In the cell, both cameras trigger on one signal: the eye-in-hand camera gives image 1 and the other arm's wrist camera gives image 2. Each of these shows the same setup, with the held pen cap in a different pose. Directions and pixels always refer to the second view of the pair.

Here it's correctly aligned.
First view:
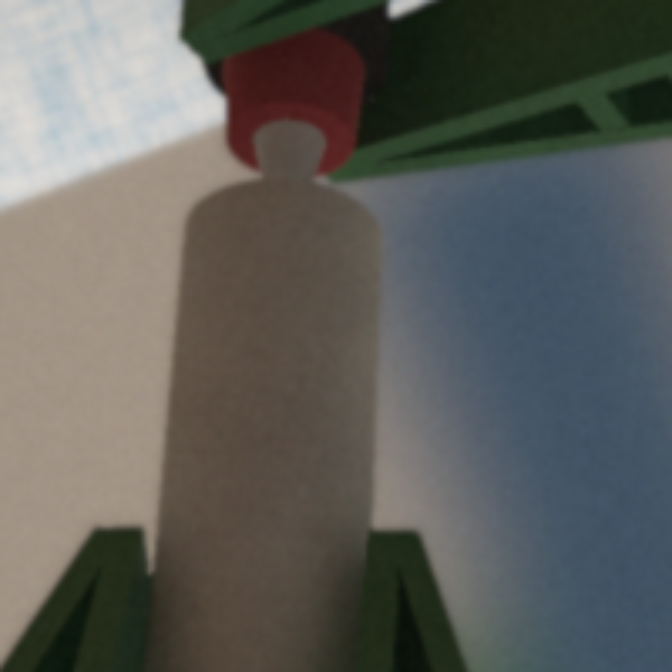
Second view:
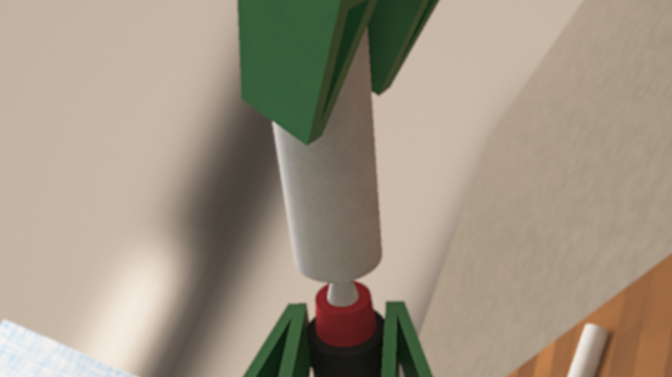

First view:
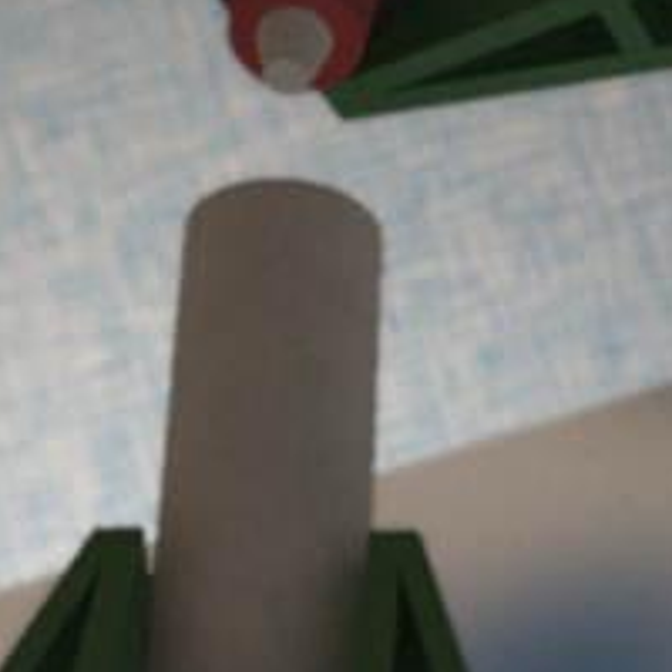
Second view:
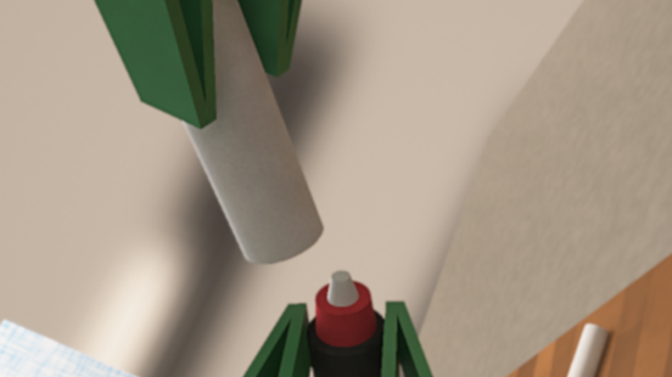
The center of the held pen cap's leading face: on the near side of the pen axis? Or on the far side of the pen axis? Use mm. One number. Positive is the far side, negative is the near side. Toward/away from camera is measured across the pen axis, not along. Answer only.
+8.7
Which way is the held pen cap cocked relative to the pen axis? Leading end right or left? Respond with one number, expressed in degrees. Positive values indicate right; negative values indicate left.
+12
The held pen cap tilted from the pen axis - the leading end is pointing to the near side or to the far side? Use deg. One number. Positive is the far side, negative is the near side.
-6
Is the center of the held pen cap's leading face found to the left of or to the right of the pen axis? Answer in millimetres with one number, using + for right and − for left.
-9.5
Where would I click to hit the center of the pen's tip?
[340, 275]
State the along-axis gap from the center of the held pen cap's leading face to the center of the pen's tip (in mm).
3.5

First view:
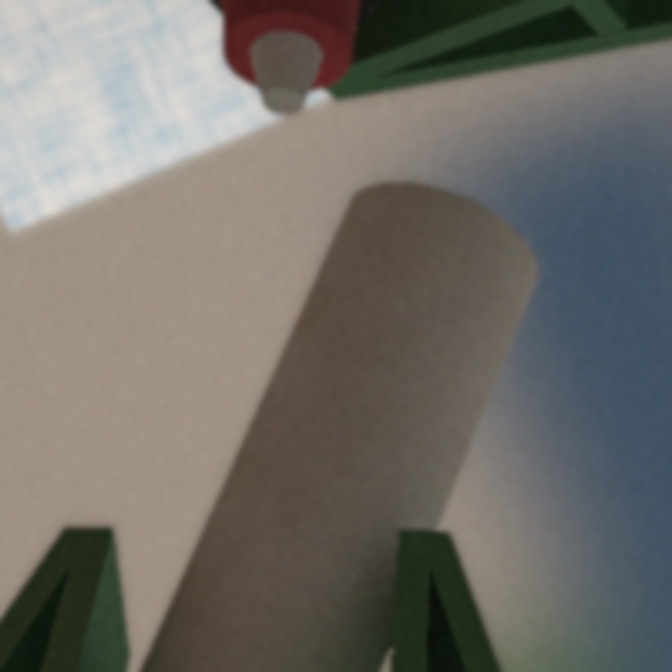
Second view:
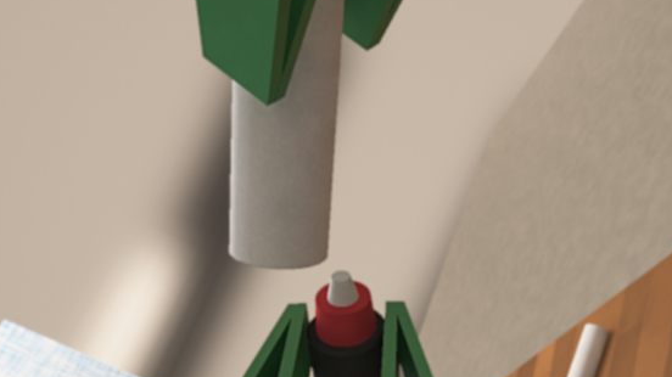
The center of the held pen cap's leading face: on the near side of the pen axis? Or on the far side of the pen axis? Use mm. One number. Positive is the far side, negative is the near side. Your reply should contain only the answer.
-8.6
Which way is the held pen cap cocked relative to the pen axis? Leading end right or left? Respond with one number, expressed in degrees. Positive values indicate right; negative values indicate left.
-11
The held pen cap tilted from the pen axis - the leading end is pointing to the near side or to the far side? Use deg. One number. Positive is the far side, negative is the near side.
-17
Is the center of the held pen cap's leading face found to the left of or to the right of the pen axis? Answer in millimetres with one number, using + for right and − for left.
-10.0
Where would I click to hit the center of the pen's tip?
[340, 275]
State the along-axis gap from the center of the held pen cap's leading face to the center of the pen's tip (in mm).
12.4

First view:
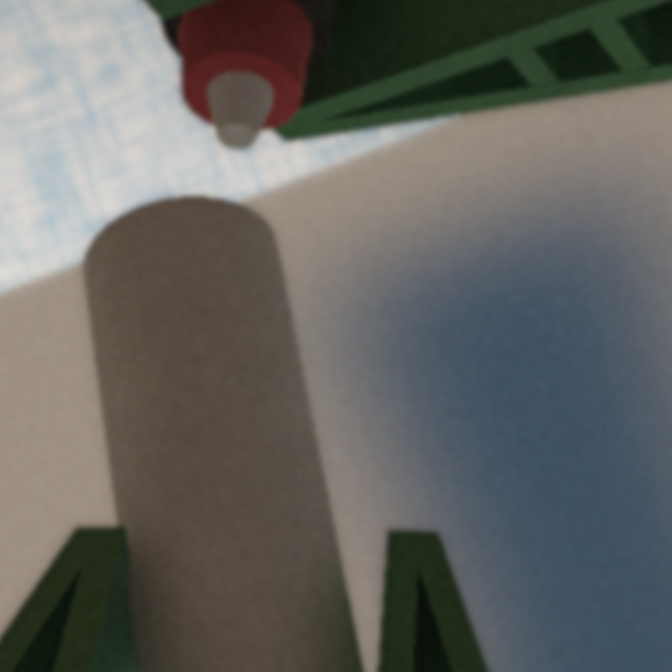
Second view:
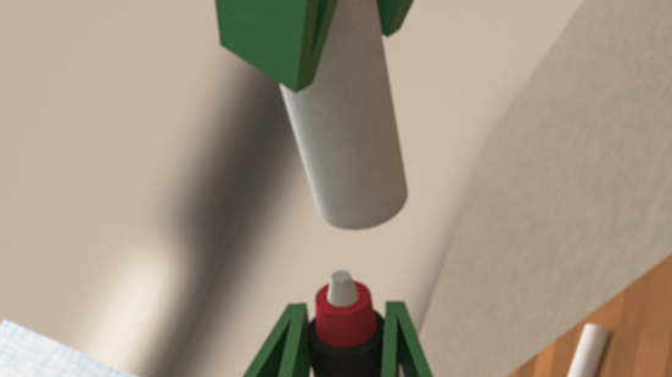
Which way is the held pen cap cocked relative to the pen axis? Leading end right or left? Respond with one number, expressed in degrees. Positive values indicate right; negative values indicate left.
+7
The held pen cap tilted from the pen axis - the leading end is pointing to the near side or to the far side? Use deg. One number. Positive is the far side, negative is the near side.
+11
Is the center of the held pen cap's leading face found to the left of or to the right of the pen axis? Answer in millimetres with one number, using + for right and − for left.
+5.2
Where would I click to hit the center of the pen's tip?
[340, 275]
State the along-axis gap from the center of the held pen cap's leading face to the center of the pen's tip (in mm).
16.0
